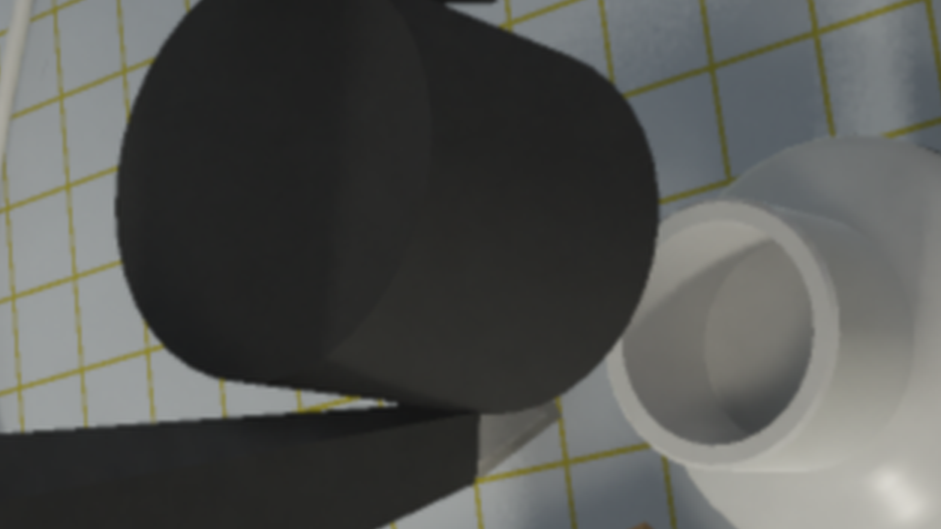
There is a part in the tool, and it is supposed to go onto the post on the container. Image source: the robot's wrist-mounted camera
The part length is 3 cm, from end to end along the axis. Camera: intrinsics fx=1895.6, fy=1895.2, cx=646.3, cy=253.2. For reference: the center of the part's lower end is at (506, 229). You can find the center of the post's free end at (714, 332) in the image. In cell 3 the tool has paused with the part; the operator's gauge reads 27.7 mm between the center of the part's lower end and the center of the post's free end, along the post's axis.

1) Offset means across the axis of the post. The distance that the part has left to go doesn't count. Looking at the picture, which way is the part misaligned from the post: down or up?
Up

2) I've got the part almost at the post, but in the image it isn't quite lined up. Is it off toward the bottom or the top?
top

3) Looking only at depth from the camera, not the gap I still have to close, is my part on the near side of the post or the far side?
It's on the far side.

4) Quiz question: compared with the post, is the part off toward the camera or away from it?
Away from it

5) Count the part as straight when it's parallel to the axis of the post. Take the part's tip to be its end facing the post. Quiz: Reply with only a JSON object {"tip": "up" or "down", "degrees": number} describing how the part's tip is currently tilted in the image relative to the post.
{"tip": "down", "degrees": 2.8}

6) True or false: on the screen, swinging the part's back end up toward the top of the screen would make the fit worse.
True
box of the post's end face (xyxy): [606, 202, 831, 464]
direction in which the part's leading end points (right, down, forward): [0.55, 0.15, 0.82]
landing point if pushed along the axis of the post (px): (674, 260)
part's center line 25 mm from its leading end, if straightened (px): (308, 194)
